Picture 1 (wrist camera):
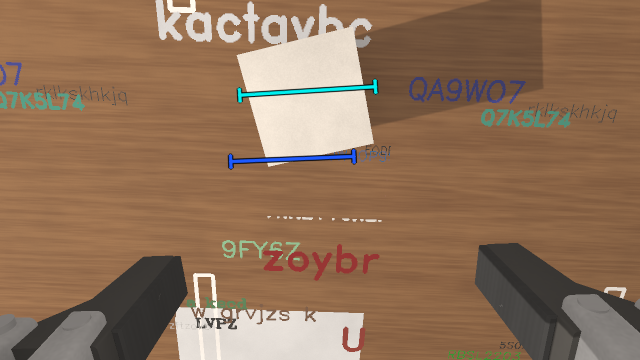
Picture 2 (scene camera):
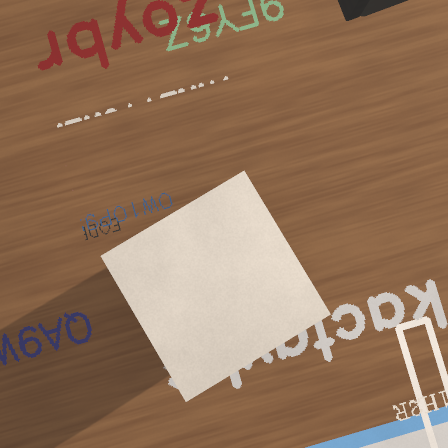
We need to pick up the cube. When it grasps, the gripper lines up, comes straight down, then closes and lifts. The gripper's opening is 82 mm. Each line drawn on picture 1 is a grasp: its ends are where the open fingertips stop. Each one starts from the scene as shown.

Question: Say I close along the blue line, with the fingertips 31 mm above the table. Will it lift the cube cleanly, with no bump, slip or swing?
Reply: No.

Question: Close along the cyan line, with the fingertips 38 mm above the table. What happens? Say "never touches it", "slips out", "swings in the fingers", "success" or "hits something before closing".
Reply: success
